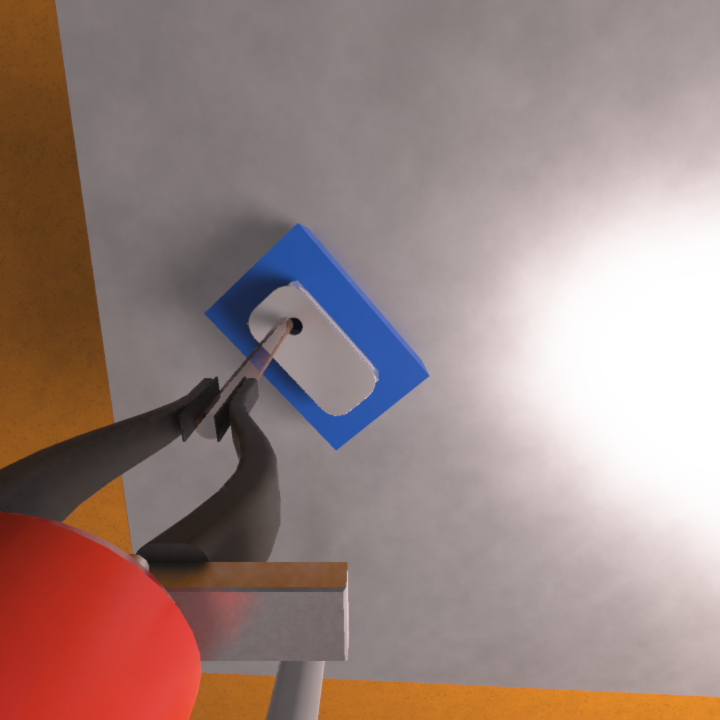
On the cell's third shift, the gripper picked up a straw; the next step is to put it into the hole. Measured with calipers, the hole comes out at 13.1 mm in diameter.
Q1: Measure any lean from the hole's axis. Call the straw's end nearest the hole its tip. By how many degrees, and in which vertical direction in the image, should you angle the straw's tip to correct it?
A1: 5.2° down

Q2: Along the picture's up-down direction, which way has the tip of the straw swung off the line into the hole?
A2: Upward

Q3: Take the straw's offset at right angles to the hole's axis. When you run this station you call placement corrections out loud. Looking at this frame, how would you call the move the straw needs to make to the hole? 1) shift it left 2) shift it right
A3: 2

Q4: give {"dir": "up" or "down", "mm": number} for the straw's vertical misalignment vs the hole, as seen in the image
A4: {"dir": "up", "mm": 2}

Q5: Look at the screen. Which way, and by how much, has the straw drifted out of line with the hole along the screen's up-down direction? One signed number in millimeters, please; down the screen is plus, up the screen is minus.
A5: -2 mm

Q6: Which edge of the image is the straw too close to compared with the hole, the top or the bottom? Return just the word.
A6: top
